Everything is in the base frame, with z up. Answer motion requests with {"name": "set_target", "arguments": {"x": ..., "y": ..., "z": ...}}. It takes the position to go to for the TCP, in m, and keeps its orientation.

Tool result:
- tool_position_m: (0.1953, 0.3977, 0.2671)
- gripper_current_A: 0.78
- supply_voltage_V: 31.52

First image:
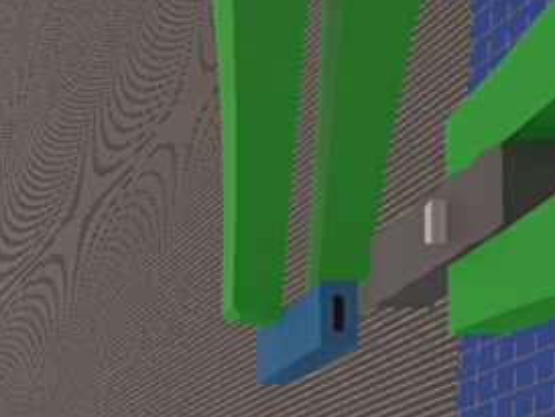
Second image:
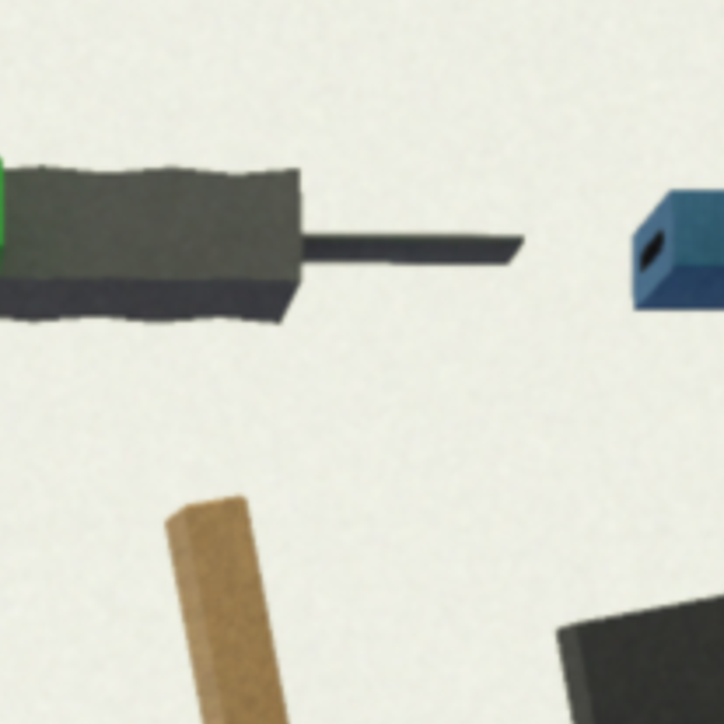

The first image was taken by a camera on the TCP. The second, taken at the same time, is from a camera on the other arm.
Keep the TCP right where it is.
{"name": "set_target", "arguments": {"x": 0.1953, "y": 0.3977, "z": 0.2671}}
